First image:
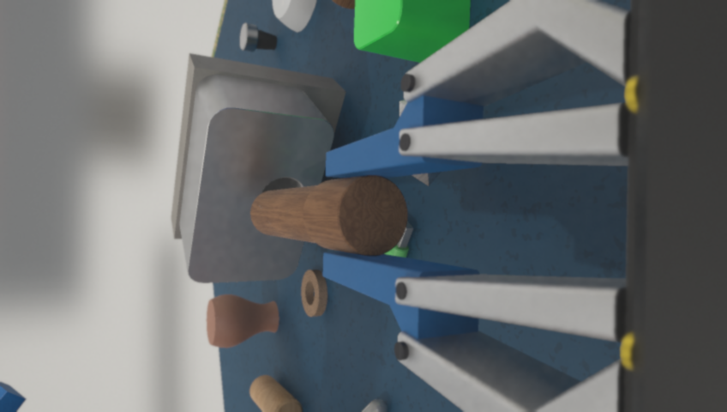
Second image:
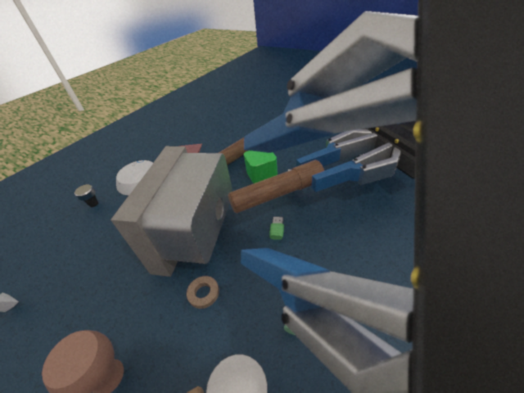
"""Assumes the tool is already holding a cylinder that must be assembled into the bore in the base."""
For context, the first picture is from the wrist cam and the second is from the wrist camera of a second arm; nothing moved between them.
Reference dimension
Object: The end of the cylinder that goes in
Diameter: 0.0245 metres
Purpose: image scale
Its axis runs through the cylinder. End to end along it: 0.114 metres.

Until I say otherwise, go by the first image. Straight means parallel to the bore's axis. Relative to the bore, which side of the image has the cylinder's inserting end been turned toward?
Left
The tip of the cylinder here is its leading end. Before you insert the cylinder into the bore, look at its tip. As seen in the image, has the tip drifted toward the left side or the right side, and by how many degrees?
The left side, 17 degrees
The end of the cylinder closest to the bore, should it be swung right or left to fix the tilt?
It should be swung right.
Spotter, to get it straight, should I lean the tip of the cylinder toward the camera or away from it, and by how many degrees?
Toward the camera, 30°
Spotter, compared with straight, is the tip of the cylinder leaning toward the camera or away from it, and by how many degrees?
Away from the camera, 30°
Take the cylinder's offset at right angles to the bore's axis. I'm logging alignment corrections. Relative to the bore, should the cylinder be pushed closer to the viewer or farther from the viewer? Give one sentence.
It should be pushed farther from the viewer.
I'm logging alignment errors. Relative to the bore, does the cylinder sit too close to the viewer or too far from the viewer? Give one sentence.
It sits too close to the viewer.
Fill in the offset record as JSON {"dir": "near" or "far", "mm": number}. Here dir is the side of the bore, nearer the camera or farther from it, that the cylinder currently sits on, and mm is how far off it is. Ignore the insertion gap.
{"dir": "near", "mm": 5.0}
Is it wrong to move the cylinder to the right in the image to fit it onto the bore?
No
